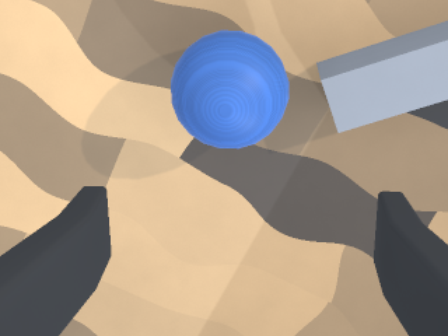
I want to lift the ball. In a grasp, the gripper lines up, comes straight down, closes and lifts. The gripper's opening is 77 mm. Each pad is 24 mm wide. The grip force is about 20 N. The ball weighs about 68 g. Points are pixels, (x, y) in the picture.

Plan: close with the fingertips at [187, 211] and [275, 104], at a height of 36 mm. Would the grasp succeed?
No.
